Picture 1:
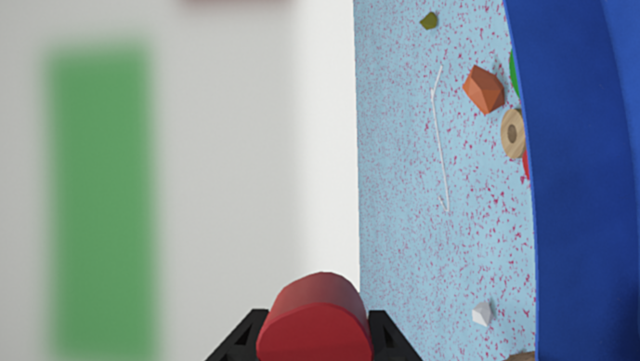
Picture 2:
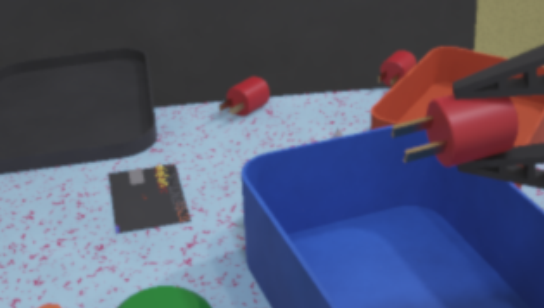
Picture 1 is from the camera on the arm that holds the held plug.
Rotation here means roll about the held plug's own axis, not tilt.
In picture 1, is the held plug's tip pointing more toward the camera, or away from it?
Away
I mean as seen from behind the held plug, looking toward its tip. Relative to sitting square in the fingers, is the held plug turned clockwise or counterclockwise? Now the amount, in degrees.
Counterclockwise, 26 deg
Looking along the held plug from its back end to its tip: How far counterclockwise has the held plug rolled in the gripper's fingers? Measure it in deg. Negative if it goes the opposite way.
26
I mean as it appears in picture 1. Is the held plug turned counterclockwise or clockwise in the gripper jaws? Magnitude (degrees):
Counterclockwise, 26 deg
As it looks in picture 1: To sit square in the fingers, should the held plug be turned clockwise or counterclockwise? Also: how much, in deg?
Clockwise, 26 deg
